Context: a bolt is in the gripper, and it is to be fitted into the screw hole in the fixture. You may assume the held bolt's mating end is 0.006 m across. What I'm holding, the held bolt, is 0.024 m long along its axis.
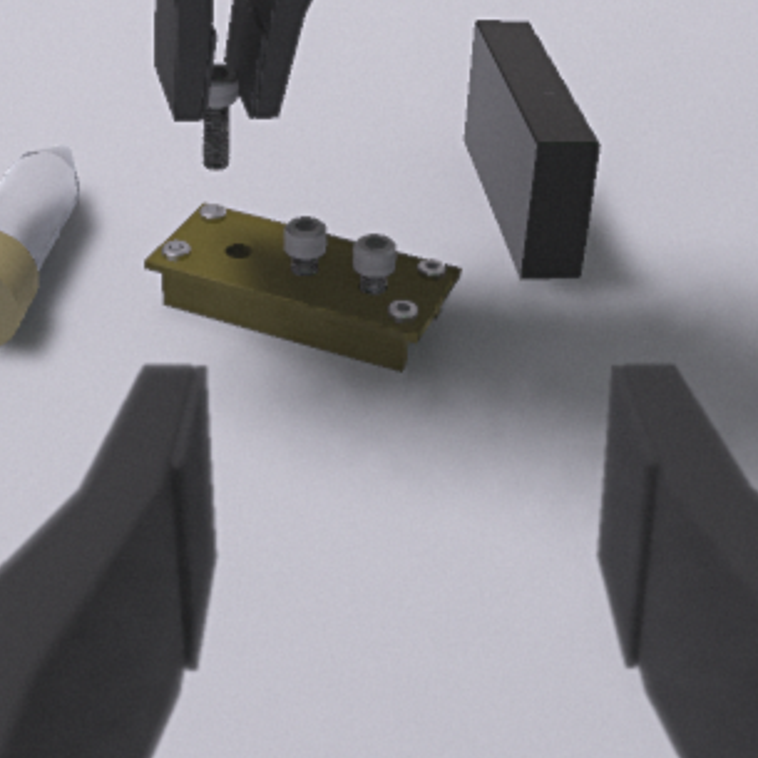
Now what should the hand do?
Tilt the bolt's rear end 7 degrees to the far side, pivoting on its leading end. Shift the bolt 5 mm right and 2 mm to the near side. Then push it straight in.
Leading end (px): [216, 163]
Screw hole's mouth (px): [238, 251]
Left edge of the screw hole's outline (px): [224, 251]
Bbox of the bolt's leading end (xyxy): [203, 156, 229, 171]
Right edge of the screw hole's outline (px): [252, 251]
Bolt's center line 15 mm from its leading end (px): [216, 107]
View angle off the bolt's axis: 54 degrees
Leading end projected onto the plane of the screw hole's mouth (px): [216, 246]
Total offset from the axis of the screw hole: 6 mm
